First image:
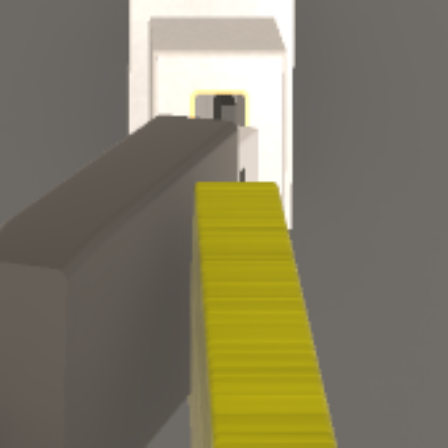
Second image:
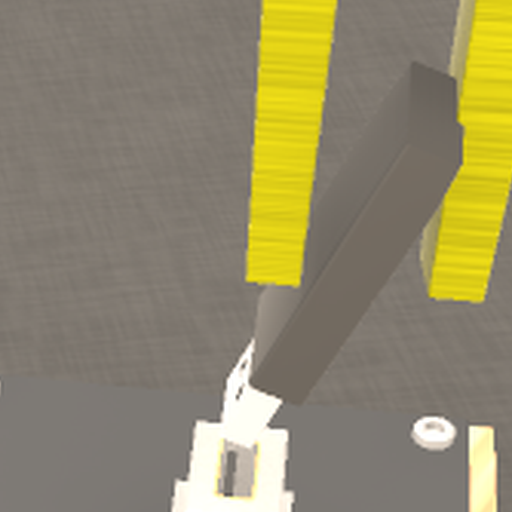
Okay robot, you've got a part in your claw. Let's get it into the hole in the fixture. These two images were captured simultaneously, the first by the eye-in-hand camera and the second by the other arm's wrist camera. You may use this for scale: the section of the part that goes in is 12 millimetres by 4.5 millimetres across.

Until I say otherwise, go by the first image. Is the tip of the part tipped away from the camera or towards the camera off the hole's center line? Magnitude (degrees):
9° away

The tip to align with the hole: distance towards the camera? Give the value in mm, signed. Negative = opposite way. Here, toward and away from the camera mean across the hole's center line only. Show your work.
The first image: tip at [234, 190], hole at [219, 156]
The second image: tip at [238, 414], hole at [237, 468]
Let g be the gap along the axis, d the offset away from the first image's camera, and s the offset to the right in the first image
s ≈ 0.8 mm
In the first image it looks 3.2 mm out along the axis: 0.33 g + 0.94 d - 0.01 s = 3.2
In the second image it looks 7.3 mm out along the axis: 0.78 g + 0.61 d - 0.13 s = 7.3
Solving: g = 9.4 mm, d = 0.1 mm
Answer: 0.1

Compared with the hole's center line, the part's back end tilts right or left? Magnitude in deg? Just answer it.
19° left
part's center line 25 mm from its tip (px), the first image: [147, 272]
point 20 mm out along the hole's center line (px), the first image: [234, 234]
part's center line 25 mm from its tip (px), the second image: [325, 280]
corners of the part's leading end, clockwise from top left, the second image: [227, 379], [257, 391], [249, 450], [218, 438]
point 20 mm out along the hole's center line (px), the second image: [252, 349]
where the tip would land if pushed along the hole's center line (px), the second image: [231, 468]
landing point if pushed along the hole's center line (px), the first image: [227, 156]

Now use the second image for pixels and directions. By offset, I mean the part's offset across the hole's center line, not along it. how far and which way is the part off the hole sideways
0.8 mm left

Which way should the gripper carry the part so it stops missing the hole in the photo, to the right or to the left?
It should carry it to the right.
